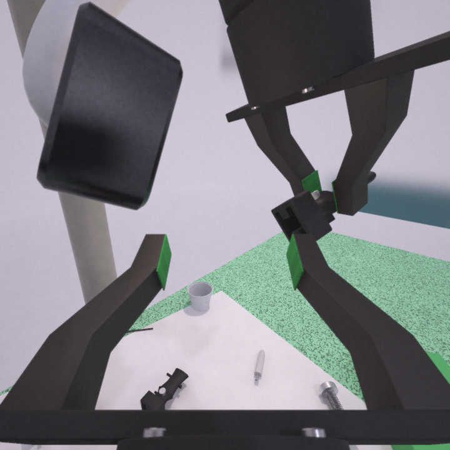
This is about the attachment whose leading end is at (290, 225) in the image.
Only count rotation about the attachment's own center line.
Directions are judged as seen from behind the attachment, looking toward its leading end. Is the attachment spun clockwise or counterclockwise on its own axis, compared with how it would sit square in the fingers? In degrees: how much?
28° clockwise
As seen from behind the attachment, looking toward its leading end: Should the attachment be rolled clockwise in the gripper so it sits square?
no
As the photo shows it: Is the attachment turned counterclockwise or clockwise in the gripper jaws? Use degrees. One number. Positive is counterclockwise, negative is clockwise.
+28
